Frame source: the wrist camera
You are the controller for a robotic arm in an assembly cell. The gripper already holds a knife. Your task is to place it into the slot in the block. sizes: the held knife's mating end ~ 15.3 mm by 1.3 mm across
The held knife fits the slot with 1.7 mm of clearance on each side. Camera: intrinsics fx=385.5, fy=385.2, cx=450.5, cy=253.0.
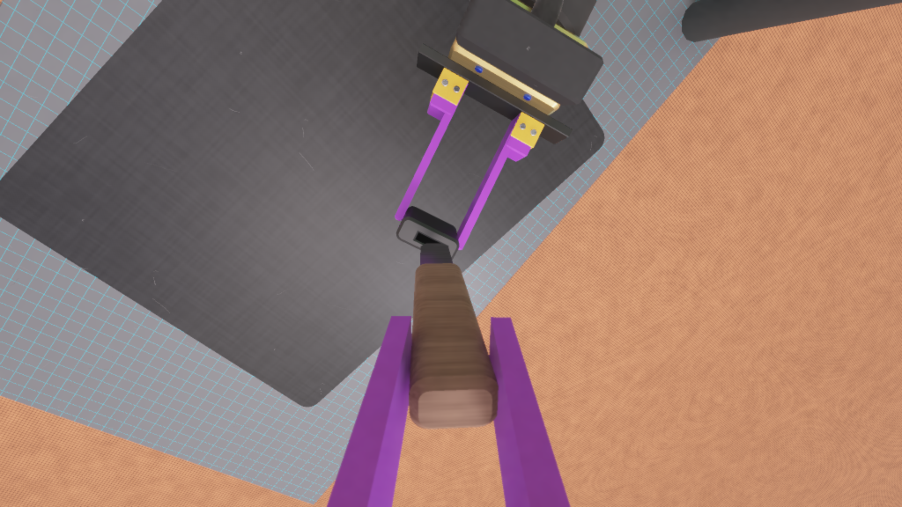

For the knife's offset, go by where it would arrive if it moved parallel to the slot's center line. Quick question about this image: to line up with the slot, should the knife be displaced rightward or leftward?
It should be displaced leftward.
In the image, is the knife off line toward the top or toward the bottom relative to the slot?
Toward the top
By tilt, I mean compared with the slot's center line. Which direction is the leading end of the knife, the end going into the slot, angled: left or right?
left
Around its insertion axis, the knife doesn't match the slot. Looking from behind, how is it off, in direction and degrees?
Counter-clockwise by 27°
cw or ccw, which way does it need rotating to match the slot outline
cw
